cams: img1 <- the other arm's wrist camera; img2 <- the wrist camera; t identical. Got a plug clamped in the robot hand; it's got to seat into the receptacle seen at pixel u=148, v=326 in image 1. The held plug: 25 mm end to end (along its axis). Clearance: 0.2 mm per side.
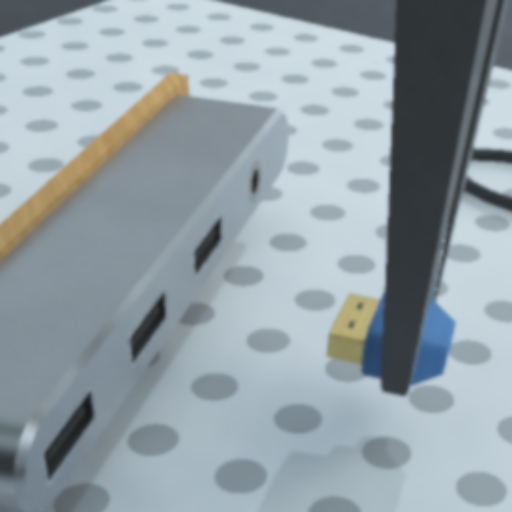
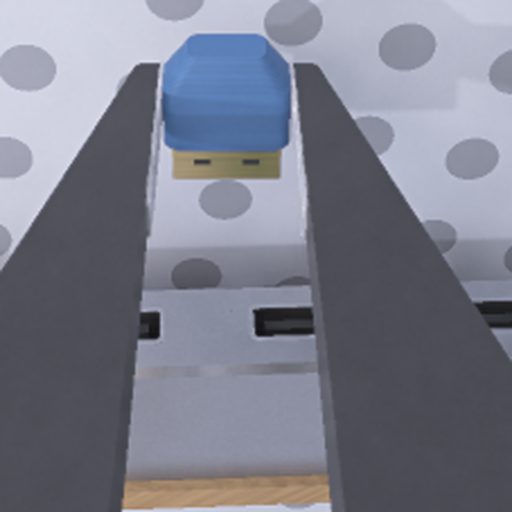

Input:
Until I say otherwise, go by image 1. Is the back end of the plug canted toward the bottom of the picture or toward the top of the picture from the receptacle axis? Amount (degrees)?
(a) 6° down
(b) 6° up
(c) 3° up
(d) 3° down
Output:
d
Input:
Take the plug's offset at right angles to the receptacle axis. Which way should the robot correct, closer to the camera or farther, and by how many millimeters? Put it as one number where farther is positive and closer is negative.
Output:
-12.8 mm
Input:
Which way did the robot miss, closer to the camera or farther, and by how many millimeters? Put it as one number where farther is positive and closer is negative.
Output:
+12.8 mm
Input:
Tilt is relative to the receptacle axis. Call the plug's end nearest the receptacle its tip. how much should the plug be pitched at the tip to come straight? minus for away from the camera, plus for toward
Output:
-2°
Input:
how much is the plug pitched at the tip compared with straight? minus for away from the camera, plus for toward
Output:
+2°
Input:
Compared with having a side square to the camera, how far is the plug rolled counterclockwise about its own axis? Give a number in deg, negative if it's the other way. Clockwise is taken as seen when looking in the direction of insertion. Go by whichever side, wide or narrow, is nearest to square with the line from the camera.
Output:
+32
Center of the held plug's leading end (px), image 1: (337, 323)
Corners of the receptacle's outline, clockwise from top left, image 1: (164, 290), (166, 316), (132, 365), (128, 338)
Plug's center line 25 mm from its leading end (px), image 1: (448, 347)
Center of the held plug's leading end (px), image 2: (226, 168)
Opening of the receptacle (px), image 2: (303, 321)
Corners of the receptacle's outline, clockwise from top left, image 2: (252, 308), (350, 305), (355, 333), (254, 337)
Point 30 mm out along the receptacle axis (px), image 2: (309, 203)
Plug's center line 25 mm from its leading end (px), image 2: (226, 46)
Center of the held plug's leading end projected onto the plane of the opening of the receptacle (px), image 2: (226, 317)
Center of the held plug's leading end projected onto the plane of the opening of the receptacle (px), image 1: (174, 297)
